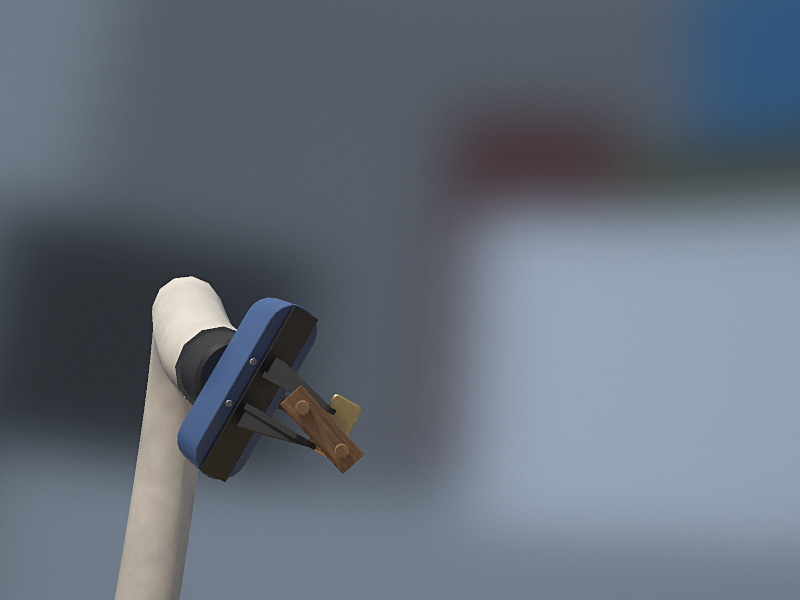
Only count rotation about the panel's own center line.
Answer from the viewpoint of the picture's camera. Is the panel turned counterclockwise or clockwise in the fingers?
clockwise

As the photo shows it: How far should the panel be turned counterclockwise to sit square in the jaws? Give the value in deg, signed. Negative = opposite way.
18

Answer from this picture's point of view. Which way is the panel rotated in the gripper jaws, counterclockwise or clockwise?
clockwise
